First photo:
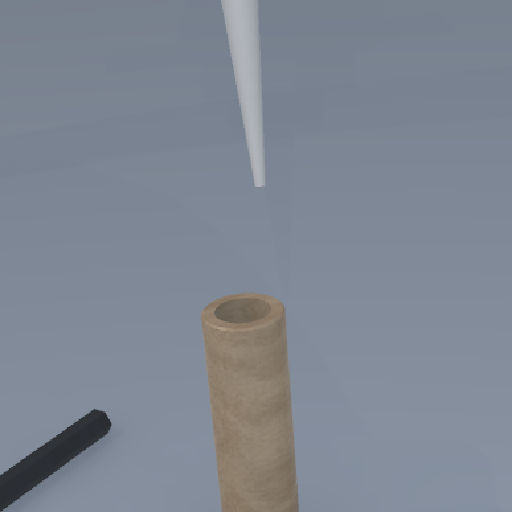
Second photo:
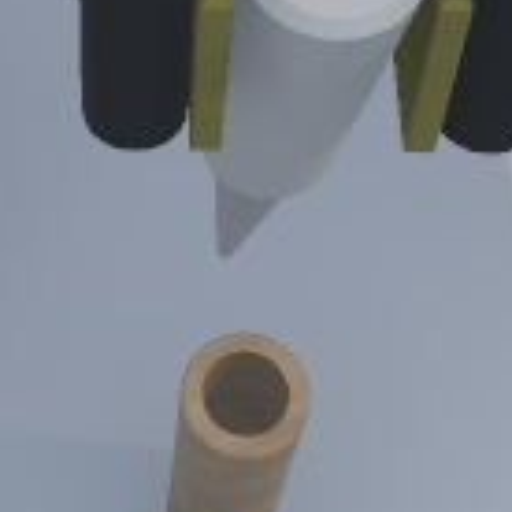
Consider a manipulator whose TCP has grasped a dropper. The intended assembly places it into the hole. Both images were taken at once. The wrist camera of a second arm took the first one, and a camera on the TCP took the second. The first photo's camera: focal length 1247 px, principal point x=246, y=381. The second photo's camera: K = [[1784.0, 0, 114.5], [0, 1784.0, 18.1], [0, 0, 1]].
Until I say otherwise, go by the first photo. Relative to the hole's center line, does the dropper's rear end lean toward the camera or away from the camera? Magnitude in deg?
Away, 11°
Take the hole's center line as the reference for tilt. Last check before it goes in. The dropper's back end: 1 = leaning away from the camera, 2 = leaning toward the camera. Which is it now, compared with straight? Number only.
1
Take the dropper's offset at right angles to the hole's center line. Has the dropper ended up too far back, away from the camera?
No
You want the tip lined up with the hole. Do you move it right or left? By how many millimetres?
Left, 5 mm
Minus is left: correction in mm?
-5 mm
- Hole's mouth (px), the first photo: x=242, y=310
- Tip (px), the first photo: x=260, y=185
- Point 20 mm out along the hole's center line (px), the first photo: x=234, y=213
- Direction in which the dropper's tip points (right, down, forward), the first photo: [0.11, 0.95, 0.31]
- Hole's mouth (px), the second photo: x=245, y=393
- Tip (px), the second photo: x=225, y=250
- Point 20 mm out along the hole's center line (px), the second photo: x=257, y=340
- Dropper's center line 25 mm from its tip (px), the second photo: x=241, y=204
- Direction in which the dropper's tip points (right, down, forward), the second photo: [-0.01, 0.31, 0.95]
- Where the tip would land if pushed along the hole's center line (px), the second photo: x=212, y=331
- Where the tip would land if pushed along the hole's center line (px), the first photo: x=270, y=325
